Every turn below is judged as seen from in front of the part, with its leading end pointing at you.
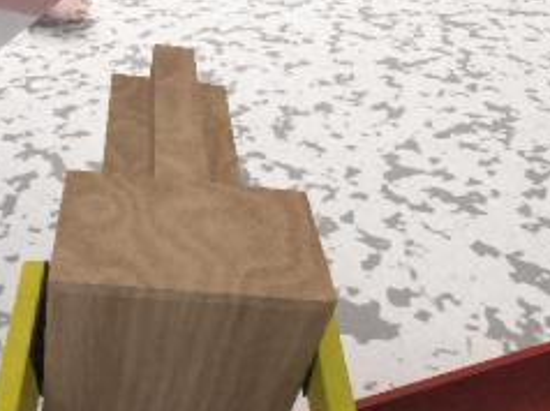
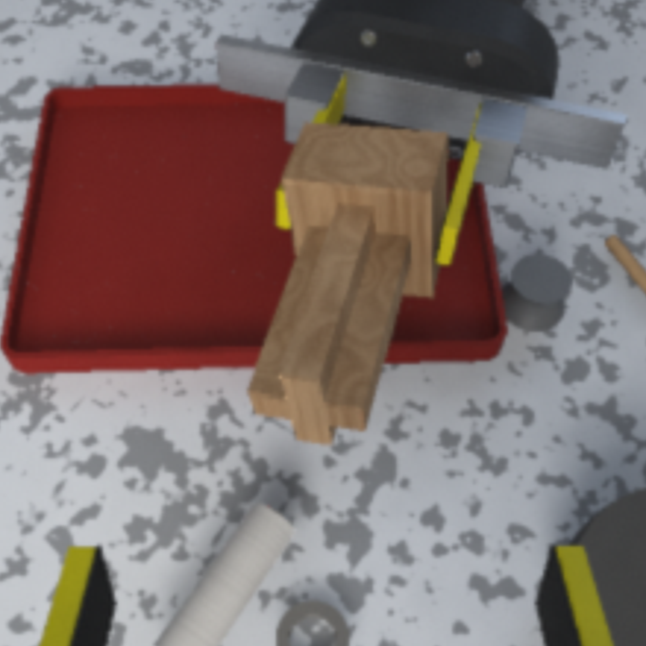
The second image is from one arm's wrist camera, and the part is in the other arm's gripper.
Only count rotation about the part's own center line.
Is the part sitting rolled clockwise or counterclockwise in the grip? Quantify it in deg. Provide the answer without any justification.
Counterclockwise, 8°
